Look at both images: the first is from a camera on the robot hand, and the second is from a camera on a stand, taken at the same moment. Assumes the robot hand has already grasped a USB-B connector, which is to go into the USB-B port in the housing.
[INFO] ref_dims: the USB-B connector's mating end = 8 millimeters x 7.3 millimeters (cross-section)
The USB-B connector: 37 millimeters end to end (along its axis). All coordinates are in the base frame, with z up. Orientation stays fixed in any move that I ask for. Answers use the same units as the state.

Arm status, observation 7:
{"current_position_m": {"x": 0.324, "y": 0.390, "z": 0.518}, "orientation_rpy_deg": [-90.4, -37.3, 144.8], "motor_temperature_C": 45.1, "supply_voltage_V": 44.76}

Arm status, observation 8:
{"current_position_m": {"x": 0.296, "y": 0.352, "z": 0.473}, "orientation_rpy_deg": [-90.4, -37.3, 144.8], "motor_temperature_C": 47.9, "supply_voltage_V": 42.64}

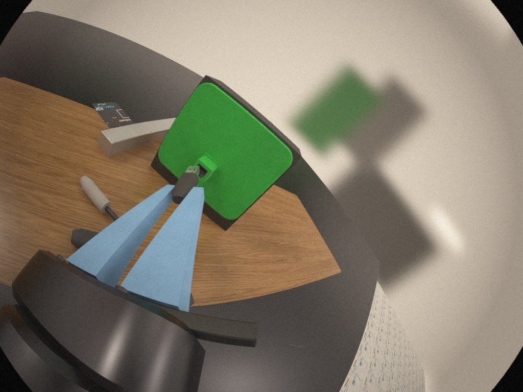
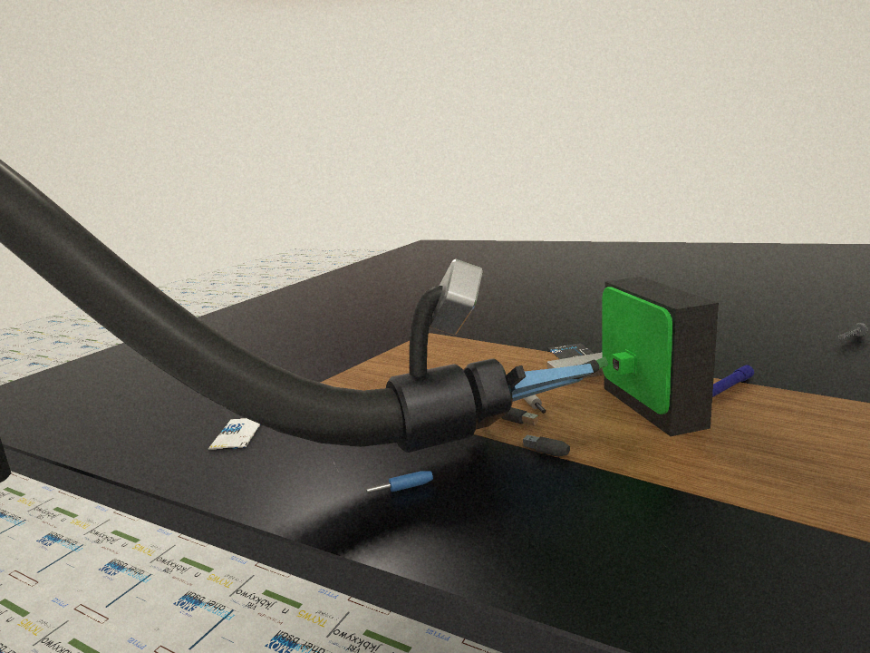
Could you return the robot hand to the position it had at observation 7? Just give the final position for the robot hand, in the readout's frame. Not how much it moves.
{"x": 0.324, "y": 0.390, "z": 0.518}
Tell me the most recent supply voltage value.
42.64 V
